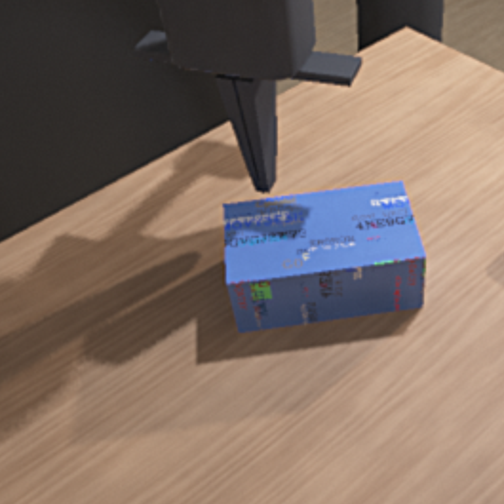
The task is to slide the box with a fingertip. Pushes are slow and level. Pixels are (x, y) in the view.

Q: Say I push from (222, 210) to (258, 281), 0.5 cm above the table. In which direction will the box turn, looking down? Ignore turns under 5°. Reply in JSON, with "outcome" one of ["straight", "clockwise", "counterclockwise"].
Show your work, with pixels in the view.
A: In the view, it goes mostly down.
The center of mass is at (322, 255). Projected to the push's height, it's at (324, 273).
The push's line passes left of the center of mass.
Pushing down, left of the center of mass, turns it counterclockwise.
Answer: {"outcome": "counterclockwise"}
